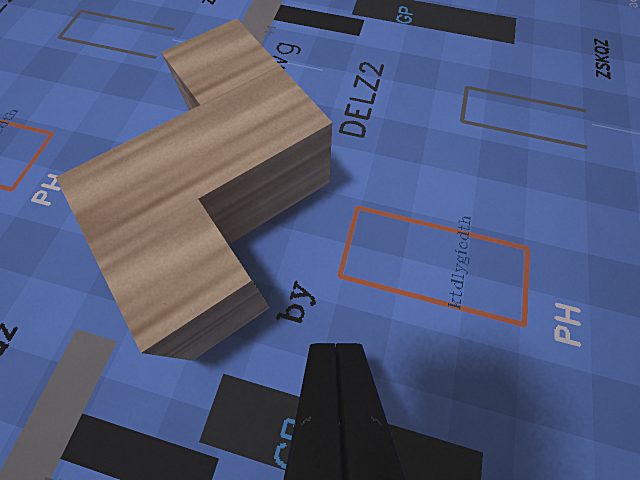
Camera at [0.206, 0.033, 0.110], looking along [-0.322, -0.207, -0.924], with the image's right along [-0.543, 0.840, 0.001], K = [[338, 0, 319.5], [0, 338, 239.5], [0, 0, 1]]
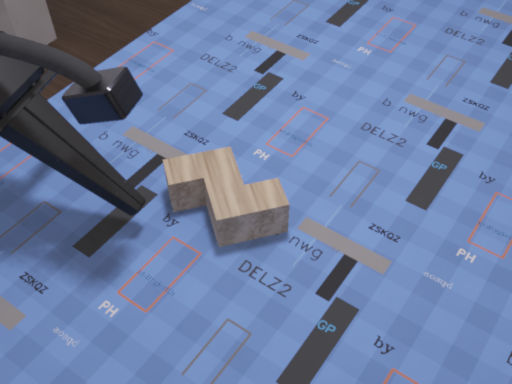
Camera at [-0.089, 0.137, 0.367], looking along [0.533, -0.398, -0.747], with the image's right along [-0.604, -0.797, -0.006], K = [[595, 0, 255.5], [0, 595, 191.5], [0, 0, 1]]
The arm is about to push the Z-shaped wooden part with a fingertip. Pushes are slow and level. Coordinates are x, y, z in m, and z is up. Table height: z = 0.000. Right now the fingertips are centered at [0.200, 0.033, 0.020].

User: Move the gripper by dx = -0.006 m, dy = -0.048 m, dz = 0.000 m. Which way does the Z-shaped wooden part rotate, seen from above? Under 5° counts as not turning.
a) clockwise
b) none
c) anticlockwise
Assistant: a
